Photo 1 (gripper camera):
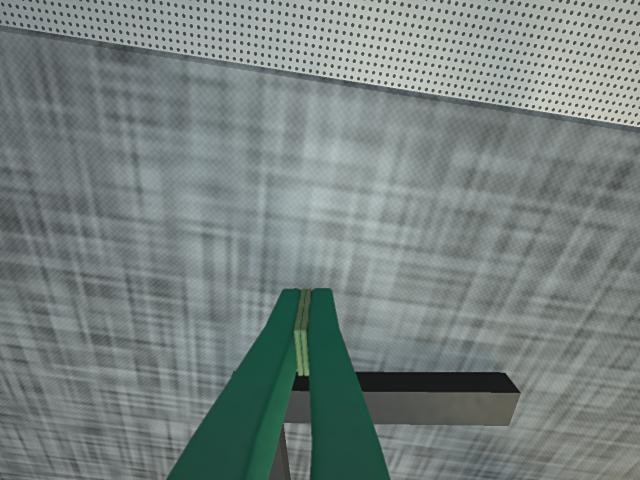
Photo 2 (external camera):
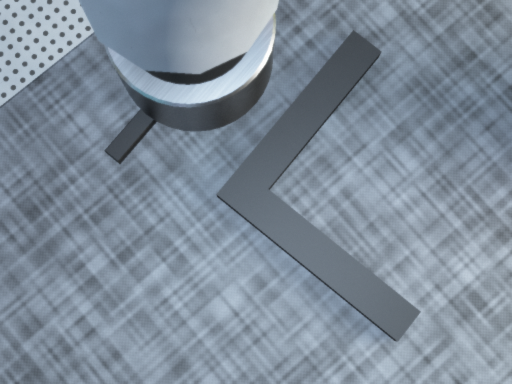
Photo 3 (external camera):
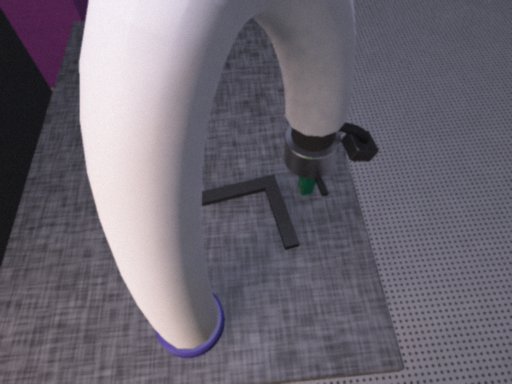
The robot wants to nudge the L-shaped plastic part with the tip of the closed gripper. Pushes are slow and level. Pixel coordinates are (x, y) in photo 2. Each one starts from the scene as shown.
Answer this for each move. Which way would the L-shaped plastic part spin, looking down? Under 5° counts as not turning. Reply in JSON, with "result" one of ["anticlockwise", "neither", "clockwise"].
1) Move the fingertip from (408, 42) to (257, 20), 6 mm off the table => {"result": "anticlockwise"}
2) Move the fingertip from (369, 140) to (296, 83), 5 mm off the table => {"result": "anticlockwise"}
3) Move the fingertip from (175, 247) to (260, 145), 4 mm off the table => {"result": "clockwise"}
